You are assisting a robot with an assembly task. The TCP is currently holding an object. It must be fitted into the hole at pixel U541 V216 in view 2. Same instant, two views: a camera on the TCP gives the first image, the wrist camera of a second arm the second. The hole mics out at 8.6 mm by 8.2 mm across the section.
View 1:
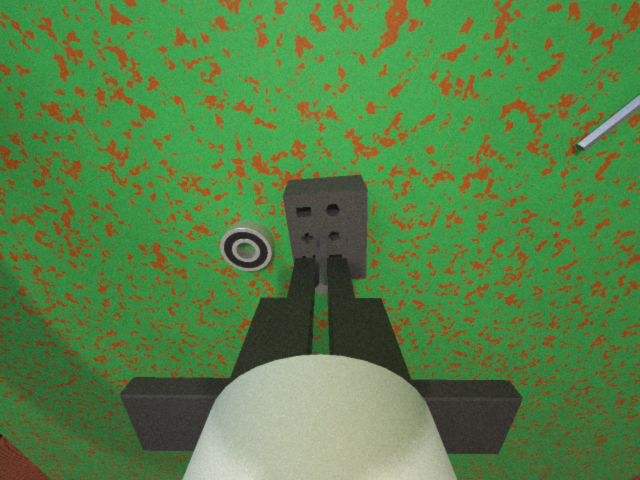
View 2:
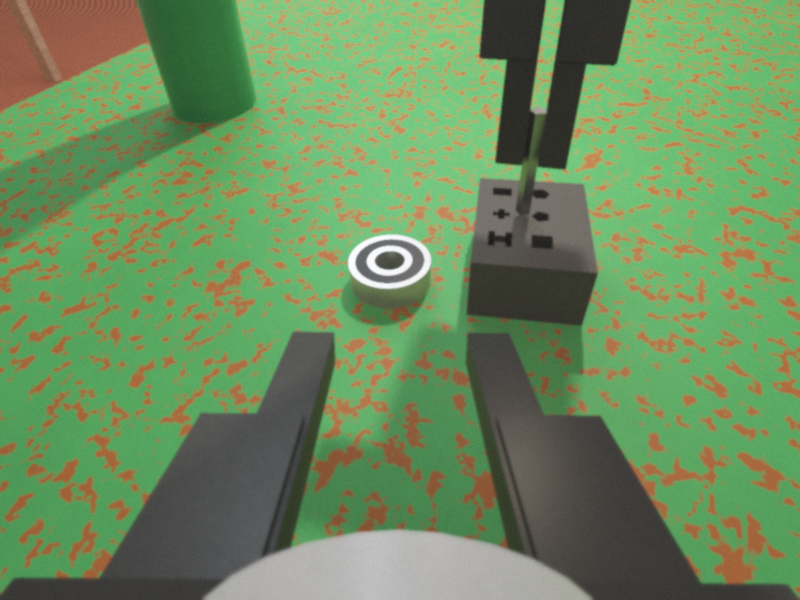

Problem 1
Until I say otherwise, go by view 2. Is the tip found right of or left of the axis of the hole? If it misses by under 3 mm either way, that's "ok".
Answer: Left
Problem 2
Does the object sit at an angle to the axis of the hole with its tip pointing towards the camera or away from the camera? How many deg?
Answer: 0°
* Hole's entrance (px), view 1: x=334, y=236
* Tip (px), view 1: x=321, y=239
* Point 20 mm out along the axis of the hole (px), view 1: x=335, y=251
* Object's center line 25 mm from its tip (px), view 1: x=321, y=259
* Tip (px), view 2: x=523, y=211
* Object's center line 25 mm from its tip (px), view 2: x=530, y=166
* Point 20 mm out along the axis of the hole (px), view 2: x=547, y=181
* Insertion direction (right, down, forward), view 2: [0.04, 0.72, 0.69]
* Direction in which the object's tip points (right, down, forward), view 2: [0.04, 0.72, 0.69]
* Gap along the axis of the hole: 2.7 mm
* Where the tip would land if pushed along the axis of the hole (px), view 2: x=522, y=215
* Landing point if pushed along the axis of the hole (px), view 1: x=321, y=237
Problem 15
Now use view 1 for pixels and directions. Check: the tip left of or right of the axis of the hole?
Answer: Left
